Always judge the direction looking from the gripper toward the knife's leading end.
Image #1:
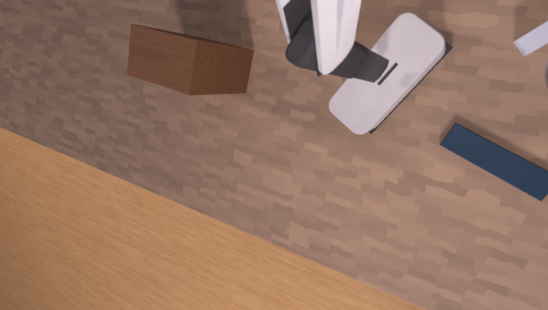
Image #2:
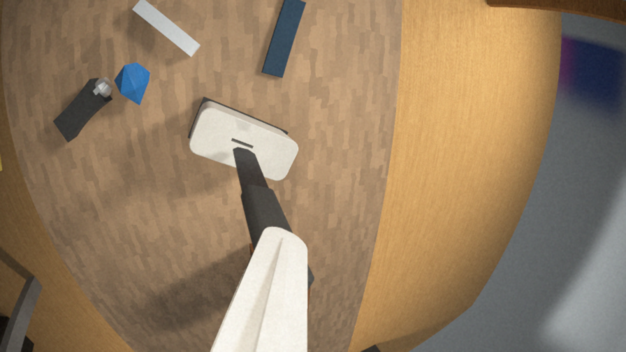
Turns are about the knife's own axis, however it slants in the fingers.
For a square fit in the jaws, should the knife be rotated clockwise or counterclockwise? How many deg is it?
7° clockwise
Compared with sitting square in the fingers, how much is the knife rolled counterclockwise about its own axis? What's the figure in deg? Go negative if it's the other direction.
+7
